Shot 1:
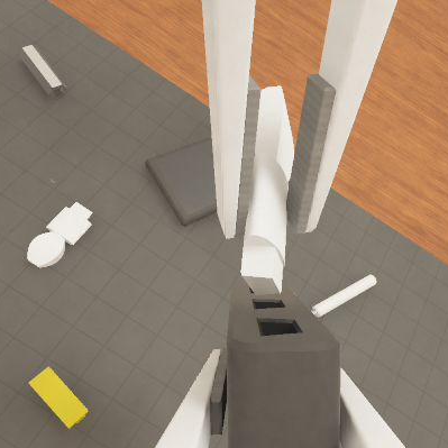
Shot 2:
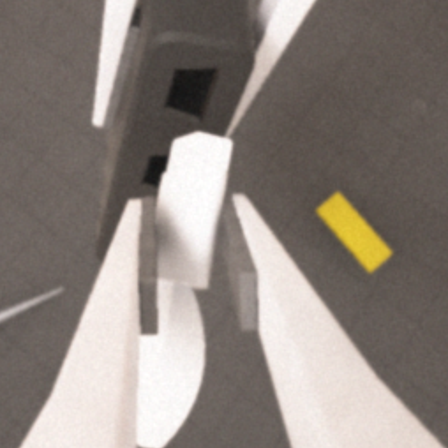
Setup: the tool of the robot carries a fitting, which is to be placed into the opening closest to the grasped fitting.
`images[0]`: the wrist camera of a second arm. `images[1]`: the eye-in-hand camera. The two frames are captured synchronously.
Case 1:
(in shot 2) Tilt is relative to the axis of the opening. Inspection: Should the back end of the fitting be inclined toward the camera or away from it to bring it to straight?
The back end should be inclined 23.8° toward the camera.

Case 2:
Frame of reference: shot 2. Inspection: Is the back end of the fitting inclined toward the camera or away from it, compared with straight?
The back end is inclined 23.8° away from the camera.

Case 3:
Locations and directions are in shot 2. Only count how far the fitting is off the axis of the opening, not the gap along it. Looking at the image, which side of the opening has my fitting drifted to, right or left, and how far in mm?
Right, 2 mm

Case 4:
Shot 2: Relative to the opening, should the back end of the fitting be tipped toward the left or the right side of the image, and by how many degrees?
Toward the right side, 11.4 degrees

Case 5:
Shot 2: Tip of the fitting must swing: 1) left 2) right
1

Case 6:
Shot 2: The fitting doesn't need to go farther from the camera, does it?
No, it doesn't.

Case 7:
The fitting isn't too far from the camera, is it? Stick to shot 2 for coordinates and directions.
Yes, it is.
